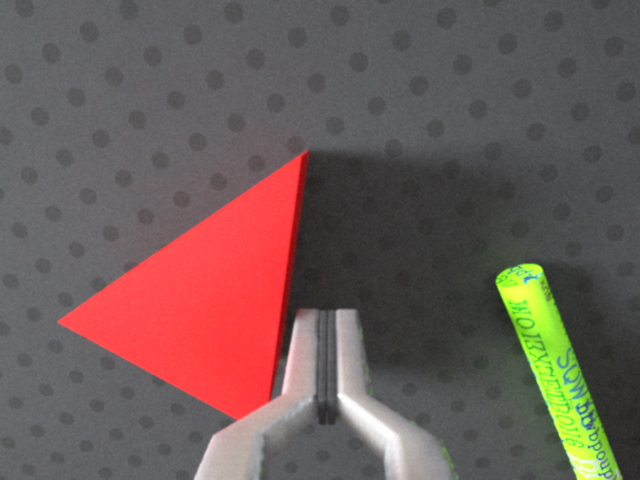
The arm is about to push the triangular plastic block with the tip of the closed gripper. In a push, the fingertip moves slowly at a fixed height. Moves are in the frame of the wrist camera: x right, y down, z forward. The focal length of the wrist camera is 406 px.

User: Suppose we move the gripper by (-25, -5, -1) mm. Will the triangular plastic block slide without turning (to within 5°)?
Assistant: Yes
